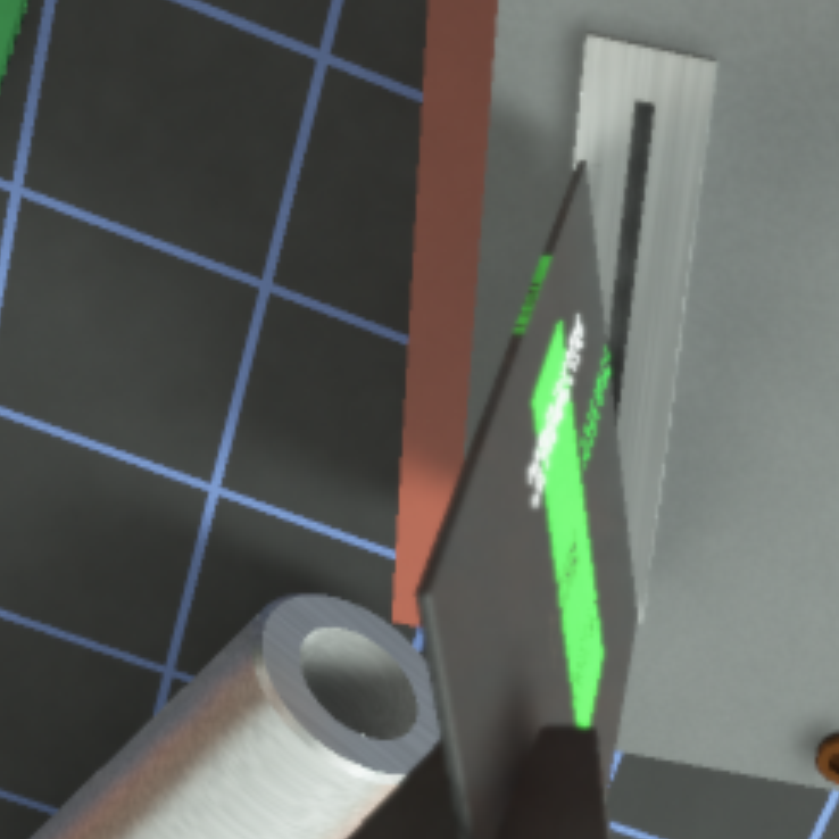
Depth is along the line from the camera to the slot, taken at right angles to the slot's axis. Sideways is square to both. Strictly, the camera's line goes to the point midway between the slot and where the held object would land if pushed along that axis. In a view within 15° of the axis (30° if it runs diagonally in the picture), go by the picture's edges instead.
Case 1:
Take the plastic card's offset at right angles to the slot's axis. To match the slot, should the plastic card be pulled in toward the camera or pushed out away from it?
Pulled in

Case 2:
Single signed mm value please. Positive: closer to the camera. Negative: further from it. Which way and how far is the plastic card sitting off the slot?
-5.3

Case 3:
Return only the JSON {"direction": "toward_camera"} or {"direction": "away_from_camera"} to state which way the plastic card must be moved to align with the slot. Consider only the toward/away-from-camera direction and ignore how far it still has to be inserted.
{"direction": "toward_camera"}

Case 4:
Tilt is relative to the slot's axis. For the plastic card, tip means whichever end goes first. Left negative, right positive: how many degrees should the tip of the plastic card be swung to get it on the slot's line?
6°

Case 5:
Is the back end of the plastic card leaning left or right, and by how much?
Right, 6°

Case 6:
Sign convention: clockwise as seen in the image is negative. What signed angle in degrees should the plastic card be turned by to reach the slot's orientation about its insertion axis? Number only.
-12

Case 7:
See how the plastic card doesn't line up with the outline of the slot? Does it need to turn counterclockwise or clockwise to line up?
clockwise
